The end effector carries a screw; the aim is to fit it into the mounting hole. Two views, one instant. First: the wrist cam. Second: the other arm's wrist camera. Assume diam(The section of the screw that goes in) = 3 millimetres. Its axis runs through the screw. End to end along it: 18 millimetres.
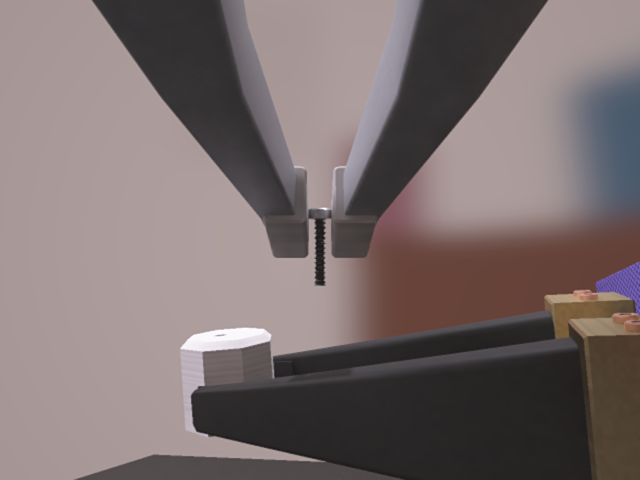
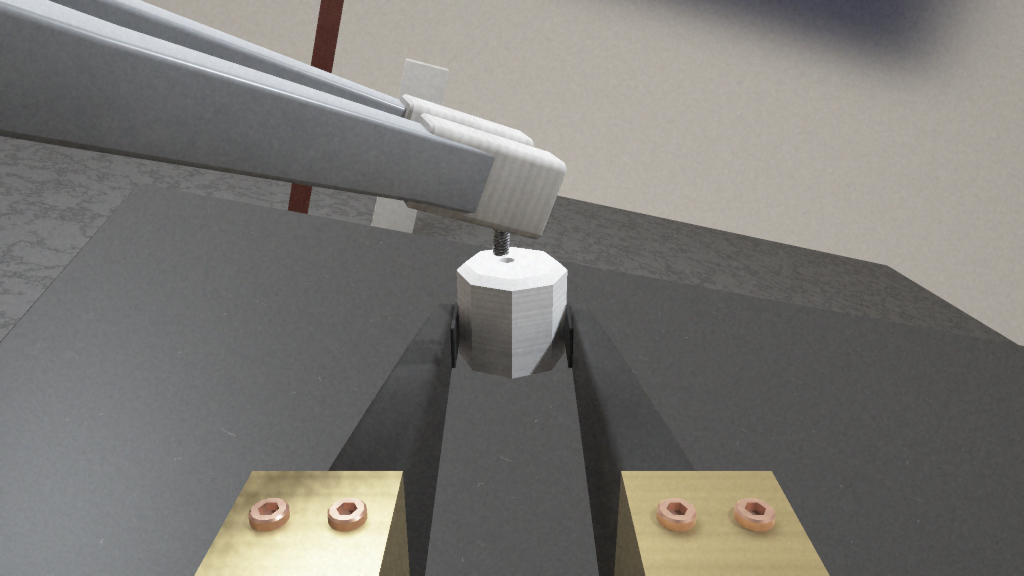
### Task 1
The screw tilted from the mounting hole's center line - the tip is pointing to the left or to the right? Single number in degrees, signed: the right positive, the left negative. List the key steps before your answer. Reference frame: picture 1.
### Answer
Tip at [320, 285]
10 mm back along its center line: [320, 243]
If it were straight, that would be at [316, 243]
The difference has a component of 3.1 px to the right
At about 4.16 px/mm, that's 3.1 / 4.16 = 0.7 mm
Its back end leans asin(0.7 / 10) = 4° that way, so its tip points to the left
=> -4

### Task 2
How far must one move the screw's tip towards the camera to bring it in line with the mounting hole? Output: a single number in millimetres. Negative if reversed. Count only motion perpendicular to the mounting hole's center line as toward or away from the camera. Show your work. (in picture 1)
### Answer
Picture 1: tip at [320, 285], mounting hole at [220, 335]
Picture 2: tip at [500, 253], mounting hole at [506, 260]
Let g be the gap along the axis, d the offset away from picture 1's camera, and s the offset to the right in picture 1
s ≈ 25.3 mm
In picture 1 it looks 9.1 mm out along the axis: 0.99 g + 0.15 d - 0.01 s = 9.1
In picture 2 it looks -1.1 mm across the axis (right is positive): 0.91 d + 0.42 s = -1.1
Solving: g = 11.4 mm, d = -12.9 mm
=> -12.9
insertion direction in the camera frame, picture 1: [0.07, 1.00, -0.02]
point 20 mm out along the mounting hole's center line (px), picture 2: [506, 169]
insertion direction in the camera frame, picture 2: [0.00, 0.93, 0.38]
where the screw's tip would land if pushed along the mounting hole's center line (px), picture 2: [501, 313]
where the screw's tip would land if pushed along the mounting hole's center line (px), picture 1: [323, 334]

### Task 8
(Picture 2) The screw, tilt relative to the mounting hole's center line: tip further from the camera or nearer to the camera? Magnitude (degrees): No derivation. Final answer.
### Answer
further, 4°

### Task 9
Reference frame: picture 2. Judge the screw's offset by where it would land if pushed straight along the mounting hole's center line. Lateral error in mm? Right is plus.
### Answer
-1.2 mm

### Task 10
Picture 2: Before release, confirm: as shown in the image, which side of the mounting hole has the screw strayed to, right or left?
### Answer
Left
